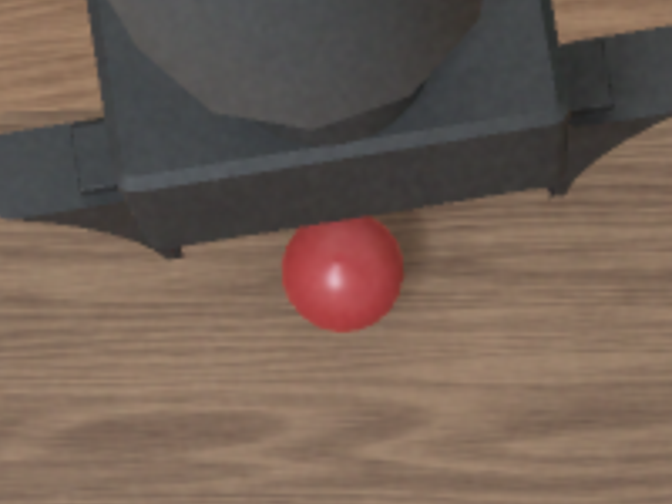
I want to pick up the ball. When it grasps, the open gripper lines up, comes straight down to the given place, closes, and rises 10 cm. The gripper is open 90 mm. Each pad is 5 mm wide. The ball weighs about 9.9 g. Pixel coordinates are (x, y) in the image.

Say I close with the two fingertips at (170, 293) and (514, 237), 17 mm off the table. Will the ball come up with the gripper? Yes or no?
Yes
